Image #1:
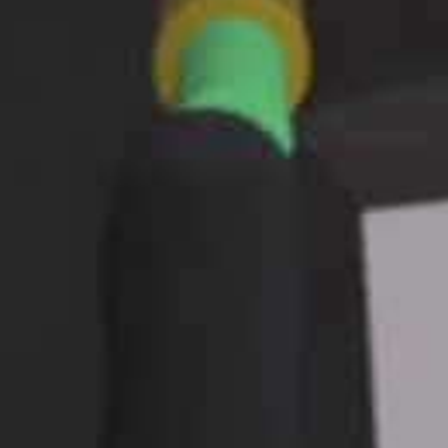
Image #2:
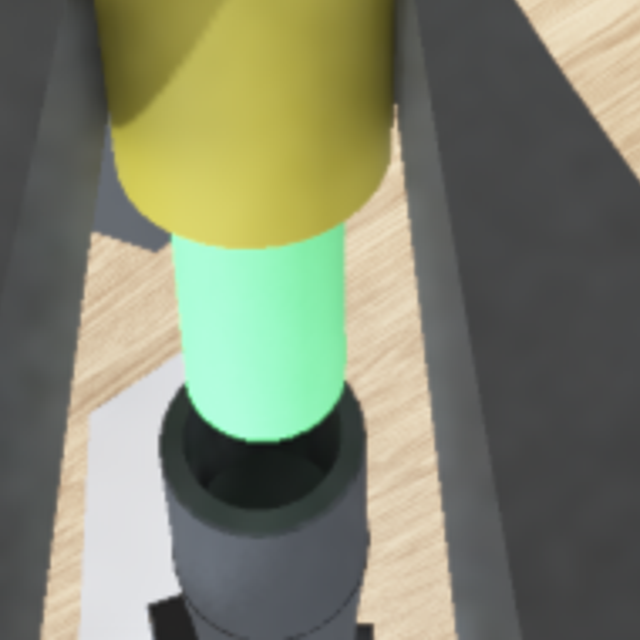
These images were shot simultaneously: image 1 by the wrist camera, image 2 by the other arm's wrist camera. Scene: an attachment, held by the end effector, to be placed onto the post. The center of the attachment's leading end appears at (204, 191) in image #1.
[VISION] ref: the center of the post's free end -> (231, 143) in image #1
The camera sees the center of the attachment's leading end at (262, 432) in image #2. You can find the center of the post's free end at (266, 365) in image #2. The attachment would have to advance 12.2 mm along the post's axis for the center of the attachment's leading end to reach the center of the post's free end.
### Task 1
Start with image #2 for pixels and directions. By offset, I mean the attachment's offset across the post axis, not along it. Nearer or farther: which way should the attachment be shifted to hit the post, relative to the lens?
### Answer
Nearer

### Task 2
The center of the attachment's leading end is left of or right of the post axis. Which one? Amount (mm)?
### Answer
left, 0.6 mm

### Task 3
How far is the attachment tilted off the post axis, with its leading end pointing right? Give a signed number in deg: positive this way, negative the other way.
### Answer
-1
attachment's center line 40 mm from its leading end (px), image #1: (199, 431)
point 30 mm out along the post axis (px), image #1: (232, 277)
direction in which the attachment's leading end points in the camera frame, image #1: [0.01, -0.56, 0.83]
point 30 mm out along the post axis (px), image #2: (277, 579)
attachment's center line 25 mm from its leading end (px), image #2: (275, 594)
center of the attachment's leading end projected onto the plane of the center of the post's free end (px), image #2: (257, 338)
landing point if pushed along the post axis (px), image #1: (206, 143)
